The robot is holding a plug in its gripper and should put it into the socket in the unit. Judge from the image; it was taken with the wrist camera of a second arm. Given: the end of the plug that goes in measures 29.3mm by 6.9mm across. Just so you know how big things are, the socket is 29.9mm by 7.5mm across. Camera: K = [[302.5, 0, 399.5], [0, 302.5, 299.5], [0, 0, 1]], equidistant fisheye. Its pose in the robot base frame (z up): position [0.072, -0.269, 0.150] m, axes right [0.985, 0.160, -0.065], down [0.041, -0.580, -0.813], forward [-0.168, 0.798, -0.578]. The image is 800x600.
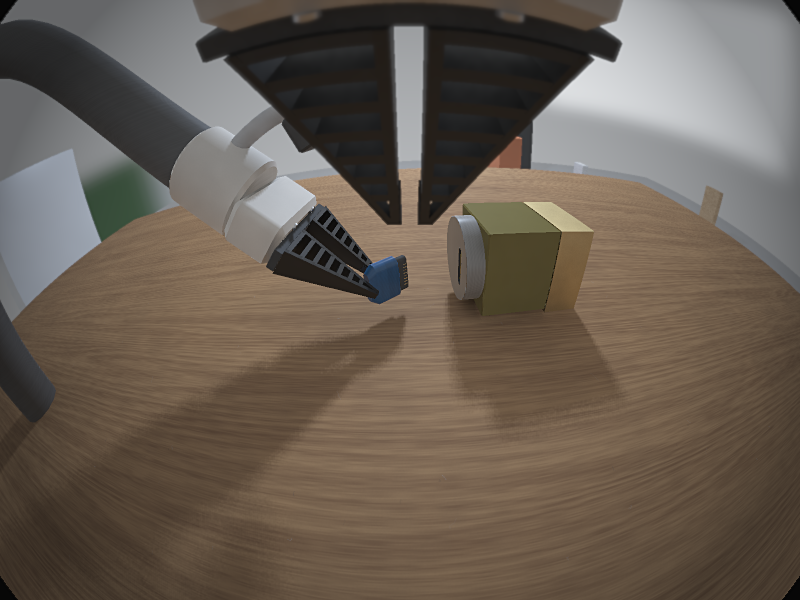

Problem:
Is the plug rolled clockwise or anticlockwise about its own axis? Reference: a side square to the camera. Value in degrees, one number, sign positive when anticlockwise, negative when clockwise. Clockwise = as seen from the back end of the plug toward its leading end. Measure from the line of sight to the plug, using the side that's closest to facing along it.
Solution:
-35
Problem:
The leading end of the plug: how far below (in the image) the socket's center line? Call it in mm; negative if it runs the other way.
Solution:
0.2
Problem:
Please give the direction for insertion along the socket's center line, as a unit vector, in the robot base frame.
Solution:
[0.97, 0.24, 0.00]
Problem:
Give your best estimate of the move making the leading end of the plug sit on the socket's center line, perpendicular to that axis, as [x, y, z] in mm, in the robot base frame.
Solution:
[3.0, -12.5, 7.6]
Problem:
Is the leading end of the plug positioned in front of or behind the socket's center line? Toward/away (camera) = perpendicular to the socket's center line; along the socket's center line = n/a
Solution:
Behind
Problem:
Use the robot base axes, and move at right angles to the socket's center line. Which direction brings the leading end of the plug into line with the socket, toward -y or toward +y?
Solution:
-y
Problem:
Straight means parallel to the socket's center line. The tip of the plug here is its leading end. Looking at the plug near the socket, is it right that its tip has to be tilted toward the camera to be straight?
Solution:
Yes
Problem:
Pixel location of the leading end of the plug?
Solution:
(405, 271)
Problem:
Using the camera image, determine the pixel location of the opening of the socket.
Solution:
(459, 266)
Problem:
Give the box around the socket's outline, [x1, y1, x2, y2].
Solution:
[457, 247, 461, 283]
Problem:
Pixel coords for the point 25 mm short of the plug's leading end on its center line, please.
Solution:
(378, 283)
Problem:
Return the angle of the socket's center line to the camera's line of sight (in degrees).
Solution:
77°
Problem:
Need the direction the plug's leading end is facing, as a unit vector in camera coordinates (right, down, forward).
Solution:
[0.81, -0.40, 0.44]
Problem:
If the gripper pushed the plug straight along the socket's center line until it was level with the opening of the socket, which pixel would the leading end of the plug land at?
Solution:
(455, 266)
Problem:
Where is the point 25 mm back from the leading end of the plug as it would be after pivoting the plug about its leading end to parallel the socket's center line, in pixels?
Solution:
(373, 274)
